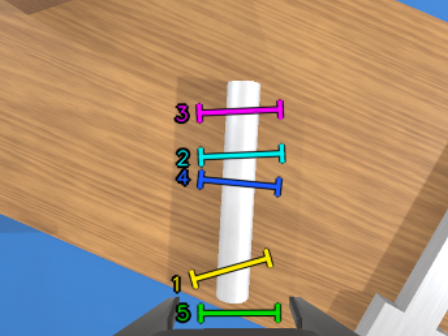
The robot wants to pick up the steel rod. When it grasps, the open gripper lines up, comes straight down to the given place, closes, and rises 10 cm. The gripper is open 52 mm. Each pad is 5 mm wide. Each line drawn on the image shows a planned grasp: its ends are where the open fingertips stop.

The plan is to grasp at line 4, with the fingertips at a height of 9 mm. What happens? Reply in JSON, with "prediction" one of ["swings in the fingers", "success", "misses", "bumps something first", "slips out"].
{"prediction": "success"}
